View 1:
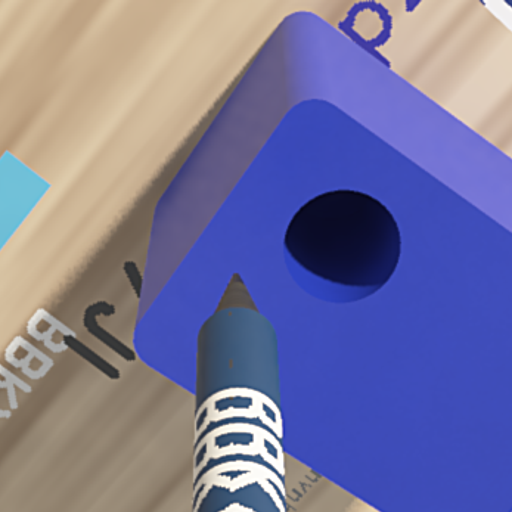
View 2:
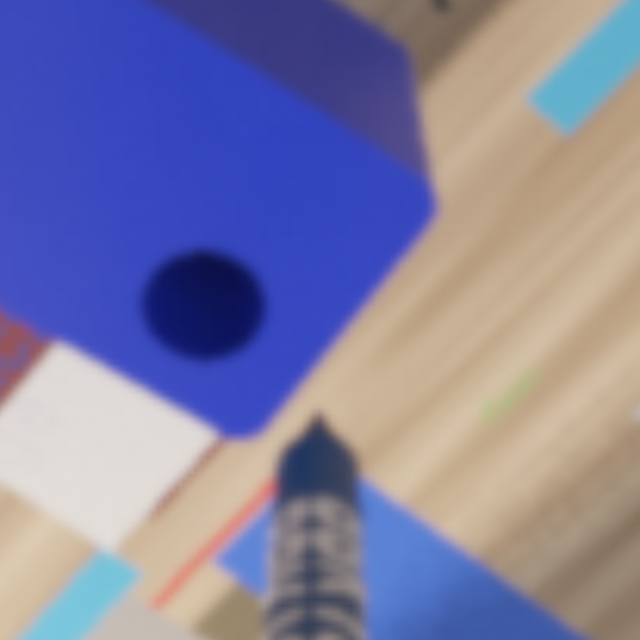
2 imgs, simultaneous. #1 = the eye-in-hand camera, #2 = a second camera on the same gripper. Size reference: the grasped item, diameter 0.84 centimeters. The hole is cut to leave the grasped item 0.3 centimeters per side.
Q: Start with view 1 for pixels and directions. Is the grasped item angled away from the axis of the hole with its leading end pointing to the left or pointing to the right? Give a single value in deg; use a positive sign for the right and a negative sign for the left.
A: 0
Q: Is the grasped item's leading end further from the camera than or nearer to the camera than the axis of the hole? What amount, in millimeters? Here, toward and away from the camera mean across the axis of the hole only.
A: nearer, 4 mm
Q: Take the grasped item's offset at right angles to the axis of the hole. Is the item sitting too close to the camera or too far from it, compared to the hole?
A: Too close
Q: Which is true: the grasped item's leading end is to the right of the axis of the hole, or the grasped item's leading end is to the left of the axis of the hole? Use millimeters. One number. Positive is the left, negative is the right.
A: 13
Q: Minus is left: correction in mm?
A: 13 mm
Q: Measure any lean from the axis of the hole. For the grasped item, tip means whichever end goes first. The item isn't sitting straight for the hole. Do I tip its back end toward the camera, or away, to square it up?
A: Toward
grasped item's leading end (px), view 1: (236, 276)
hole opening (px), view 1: (342, 247)
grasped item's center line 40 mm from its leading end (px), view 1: (239, 486)
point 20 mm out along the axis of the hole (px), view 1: (351, 307)
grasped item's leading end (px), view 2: (318, 413)
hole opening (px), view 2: (203, 306)
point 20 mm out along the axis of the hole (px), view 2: (194, 392)
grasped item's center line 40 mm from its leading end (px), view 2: (315, 594)
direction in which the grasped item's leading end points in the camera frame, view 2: [0.01, -0.51, 0.86]
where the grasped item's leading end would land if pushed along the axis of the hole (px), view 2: (317, 331)
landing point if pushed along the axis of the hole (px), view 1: (237, 221)
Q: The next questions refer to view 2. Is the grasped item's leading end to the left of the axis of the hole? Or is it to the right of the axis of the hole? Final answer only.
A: right
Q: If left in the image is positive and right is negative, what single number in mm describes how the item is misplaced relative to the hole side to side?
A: -13 mm
